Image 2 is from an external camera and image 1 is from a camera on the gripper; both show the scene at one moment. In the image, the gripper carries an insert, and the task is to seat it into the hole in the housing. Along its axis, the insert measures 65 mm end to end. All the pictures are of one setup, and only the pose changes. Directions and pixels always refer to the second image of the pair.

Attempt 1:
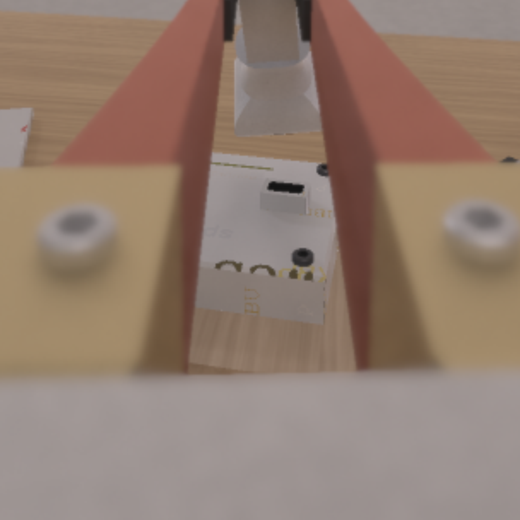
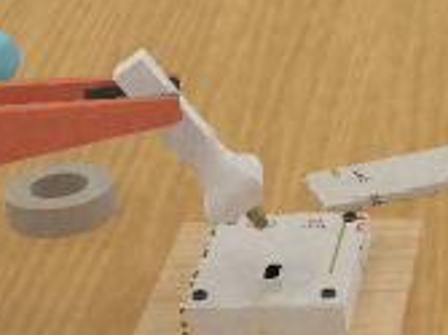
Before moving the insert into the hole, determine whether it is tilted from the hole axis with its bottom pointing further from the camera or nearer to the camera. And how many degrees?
6° nearer
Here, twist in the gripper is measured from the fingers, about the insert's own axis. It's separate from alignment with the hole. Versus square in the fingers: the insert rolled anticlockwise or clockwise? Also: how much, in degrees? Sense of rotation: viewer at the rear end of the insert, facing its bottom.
1° anticlockwise
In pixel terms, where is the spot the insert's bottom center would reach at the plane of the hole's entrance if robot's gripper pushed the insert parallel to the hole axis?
(269, 269)
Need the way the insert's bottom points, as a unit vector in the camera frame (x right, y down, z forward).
[0.60, 0.74, 0.30]

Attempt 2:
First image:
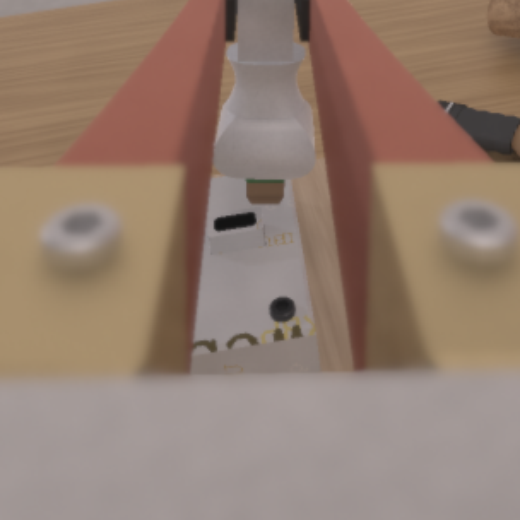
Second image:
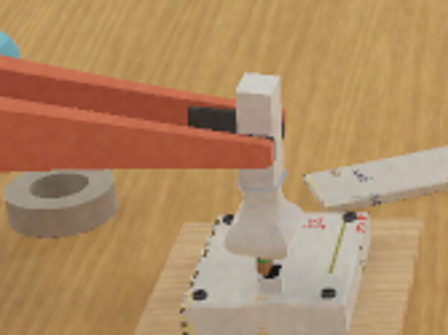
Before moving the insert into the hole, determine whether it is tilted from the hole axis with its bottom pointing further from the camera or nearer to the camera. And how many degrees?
8° further
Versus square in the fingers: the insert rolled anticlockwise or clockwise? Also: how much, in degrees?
2° clockwise
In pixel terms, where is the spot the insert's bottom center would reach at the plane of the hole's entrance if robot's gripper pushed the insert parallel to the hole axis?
(266, 281)
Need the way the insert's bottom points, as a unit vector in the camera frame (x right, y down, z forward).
[0.00, 0.85, 0.53]

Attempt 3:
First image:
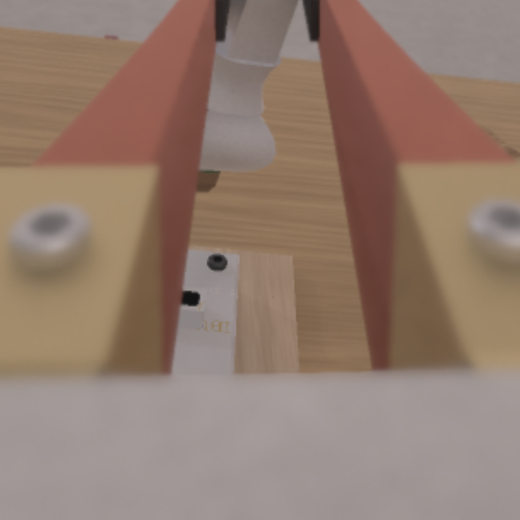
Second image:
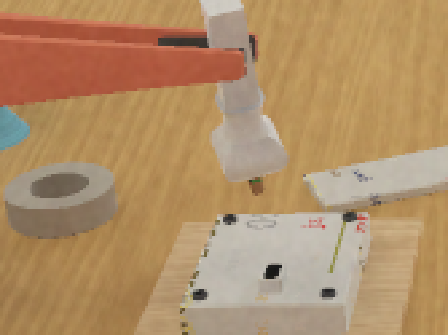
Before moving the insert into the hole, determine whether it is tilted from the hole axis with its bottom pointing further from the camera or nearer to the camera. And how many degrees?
10° further
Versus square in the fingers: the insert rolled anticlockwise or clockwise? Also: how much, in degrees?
22° anticlockwise
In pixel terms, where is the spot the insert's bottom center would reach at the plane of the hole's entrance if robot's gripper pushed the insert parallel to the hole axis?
(265, 271)
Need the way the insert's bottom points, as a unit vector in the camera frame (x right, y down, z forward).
[0.11, 0.82, 0.56]
